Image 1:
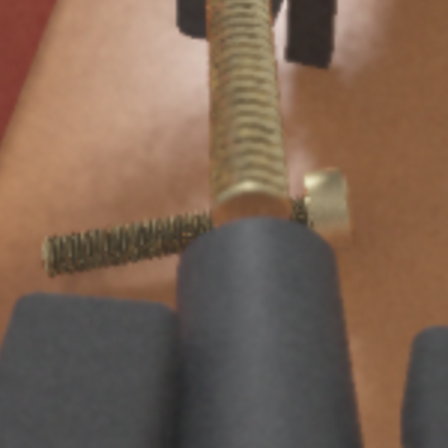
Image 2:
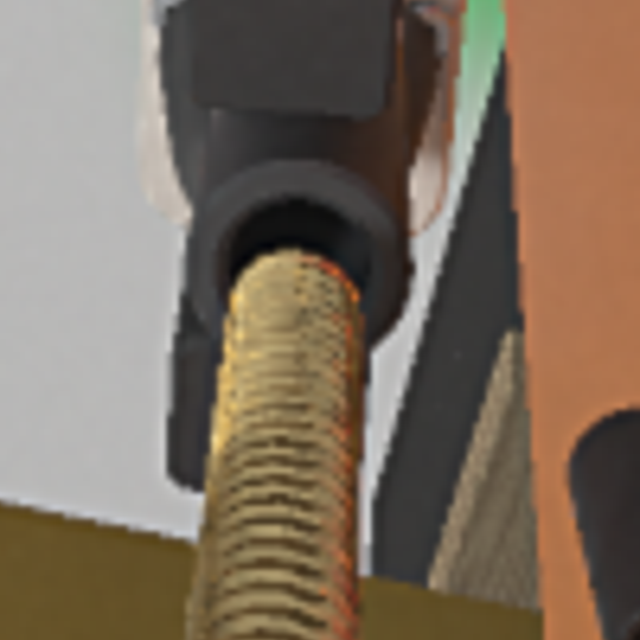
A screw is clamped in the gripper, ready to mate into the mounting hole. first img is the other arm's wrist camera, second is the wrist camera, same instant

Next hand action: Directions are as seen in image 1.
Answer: It's lined up and straight, so slide it straight in.

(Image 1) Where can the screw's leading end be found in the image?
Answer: (251, 216)

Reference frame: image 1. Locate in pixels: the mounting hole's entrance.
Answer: (256, 266)

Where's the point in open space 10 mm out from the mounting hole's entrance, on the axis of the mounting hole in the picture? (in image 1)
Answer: (249, 152)

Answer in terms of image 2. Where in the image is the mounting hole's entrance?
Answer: (298, 271)

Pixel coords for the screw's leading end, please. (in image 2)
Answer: (295, 309)

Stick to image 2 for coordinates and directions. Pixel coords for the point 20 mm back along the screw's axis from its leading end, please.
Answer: (277, 574)

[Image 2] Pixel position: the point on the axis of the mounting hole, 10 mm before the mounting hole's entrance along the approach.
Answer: (290, 378)

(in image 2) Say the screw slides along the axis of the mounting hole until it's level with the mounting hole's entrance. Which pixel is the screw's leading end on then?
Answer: (298, 268)

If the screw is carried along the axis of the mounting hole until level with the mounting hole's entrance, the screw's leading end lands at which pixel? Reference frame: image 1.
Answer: (254, 266)
